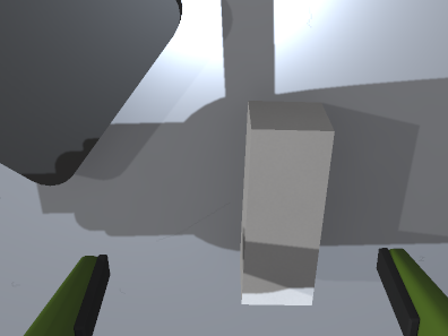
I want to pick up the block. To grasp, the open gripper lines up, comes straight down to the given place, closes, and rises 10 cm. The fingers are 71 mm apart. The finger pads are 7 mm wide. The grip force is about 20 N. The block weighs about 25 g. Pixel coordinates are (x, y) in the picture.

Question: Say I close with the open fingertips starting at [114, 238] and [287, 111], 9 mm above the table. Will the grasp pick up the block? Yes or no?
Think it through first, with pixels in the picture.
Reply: Way in: a finger hits the block at [296, 129].
Answer: No
